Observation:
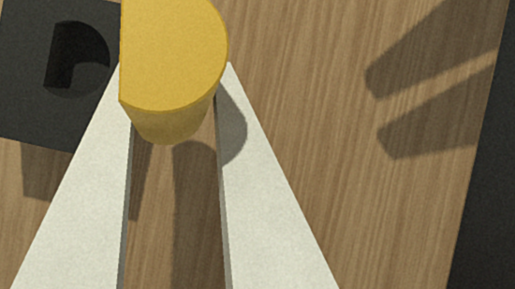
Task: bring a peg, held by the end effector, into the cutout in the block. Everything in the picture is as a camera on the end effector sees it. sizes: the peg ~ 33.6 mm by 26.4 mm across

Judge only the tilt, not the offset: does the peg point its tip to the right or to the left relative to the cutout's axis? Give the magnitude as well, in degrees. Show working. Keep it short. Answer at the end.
Tip at (165, 104)
50 mm back along its center line: (162, 76)
If it were straight, that would be at (155, 134)
The difference has a component of 6.8 px to the right
At about 3.25 px/mm, that's 6.8 / 3.25 = 2.1 mm
Its back end leans asin(2.1 / 50) = 2° that way, so its tip points to the left
Answer: left, 2°
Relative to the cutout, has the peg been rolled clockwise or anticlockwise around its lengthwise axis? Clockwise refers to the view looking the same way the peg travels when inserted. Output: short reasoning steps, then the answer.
Across its tip, its midline runs from (135, 104) to (196, 104)
Matched to the cutout, that would run from (136, 97) to (195, 110)
So it's rolled about 12° anticlockwise
Answer: anticlockwise
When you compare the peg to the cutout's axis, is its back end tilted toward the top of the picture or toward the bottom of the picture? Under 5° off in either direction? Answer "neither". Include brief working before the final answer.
Tip at (165, 104)
50 mm back along its center line: (162, 76)
If it were straight, that would be at (155, 134)
The difference has a component of 56.3 px toward the top of the picture
At about 3.22 px/mm, that's 56.3 / 3.22 = 17.5 mm
Its back end leans asin(17.5 / 50) = 20° that way, so its tip points toward the bottom of the picture
Answer: up
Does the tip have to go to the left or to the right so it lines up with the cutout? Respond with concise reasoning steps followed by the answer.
Tip at (165, 104), cutout at (71, 59)
Gap along the axis ≈ 5.8 mm
Pushed straight in, it lands at (166, 101)
Its miss has a component of 95.4 px to the right
Scale that way ≈ 2.33 px/mm
Offset = 95.4 / 2.33 = 40.9 mm
Answer: left
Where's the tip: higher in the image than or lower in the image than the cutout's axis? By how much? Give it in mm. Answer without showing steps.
lower, 17.8 mm
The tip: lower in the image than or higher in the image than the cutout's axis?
lower
